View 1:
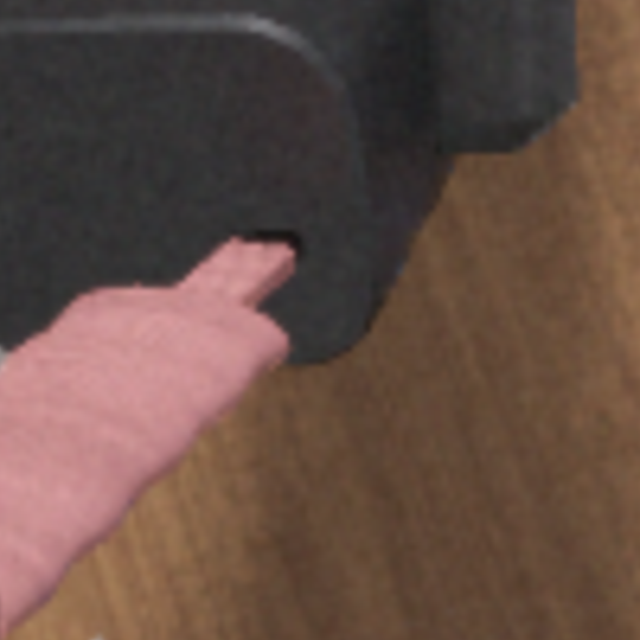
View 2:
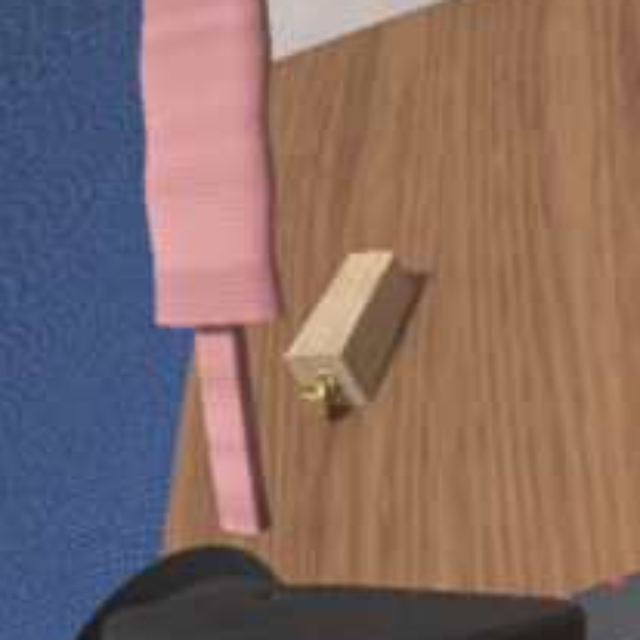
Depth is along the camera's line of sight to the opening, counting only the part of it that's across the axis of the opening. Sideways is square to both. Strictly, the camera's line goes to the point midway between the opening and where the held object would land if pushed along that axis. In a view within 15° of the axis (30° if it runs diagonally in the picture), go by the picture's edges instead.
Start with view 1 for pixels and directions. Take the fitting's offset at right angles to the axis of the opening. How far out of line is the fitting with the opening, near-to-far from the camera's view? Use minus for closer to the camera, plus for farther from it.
-2 mm

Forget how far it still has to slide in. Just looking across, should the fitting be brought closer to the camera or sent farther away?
farther away

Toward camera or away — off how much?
2 mm toward the camera.

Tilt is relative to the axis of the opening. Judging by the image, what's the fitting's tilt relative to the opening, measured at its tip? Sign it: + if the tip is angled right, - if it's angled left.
8°

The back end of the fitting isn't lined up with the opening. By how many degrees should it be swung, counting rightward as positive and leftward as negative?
+8°

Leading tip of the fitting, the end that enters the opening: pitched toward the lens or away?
Away

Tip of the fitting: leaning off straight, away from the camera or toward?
Away
